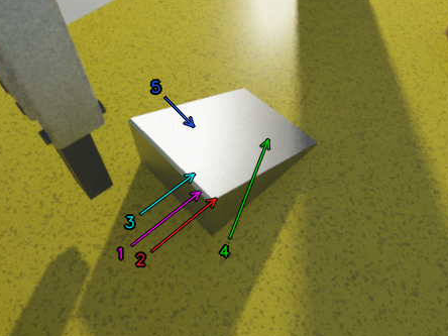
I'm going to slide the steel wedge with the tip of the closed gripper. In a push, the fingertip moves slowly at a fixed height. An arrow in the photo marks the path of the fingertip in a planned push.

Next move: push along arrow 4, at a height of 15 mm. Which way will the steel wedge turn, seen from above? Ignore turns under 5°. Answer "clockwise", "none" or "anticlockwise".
anticlockwise
